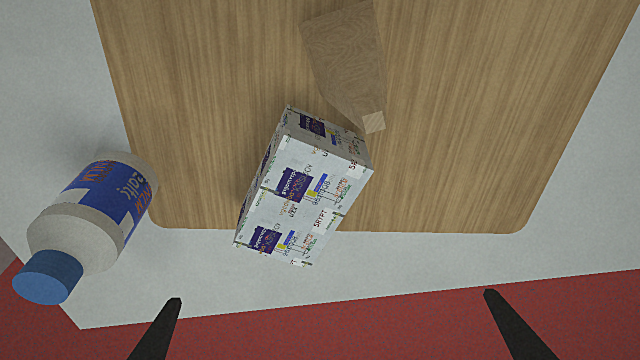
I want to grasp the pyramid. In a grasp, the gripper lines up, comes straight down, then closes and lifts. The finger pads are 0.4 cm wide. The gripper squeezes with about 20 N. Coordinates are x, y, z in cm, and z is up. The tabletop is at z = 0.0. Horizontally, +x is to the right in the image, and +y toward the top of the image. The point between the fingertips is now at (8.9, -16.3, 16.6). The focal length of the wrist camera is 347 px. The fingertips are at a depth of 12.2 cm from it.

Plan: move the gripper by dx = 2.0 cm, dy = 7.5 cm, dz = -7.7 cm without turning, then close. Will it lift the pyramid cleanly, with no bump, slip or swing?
No

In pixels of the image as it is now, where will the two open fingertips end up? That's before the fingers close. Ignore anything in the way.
(243, 24) and (498, 25)

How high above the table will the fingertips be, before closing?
8.9 cm

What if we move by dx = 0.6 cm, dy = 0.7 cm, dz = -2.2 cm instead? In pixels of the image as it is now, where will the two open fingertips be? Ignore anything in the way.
(209, 239) and (479, 233)

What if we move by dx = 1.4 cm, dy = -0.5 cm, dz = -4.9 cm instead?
(242, 218) and (465, 214)
